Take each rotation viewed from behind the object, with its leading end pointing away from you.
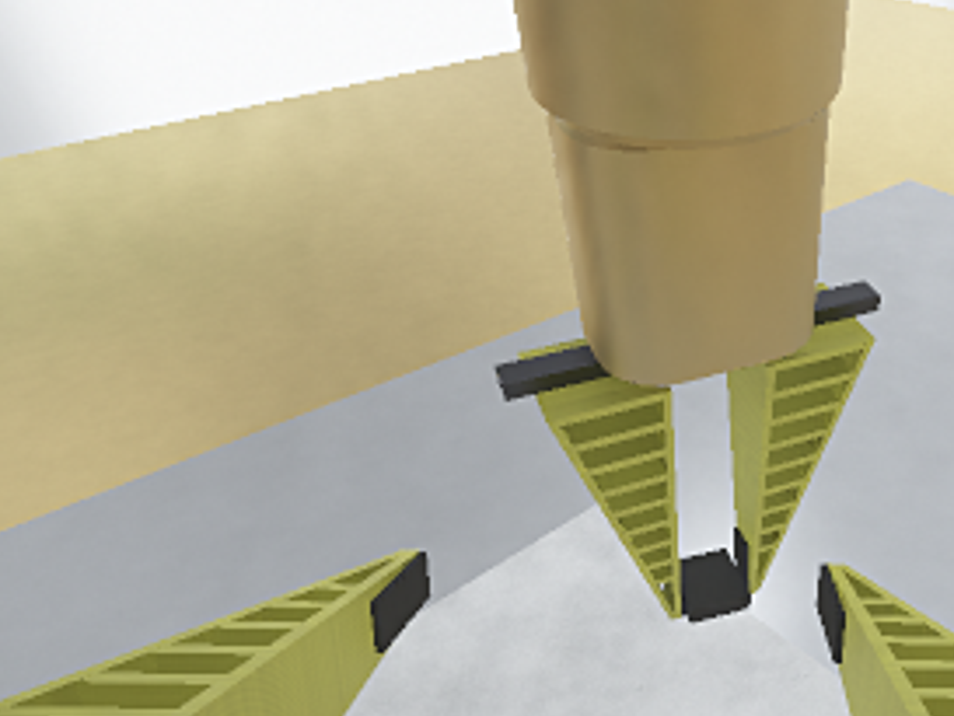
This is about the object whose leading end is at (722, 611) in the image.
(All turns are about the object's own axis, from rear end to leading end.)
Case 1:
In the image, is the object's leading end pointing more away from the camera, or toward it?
toward
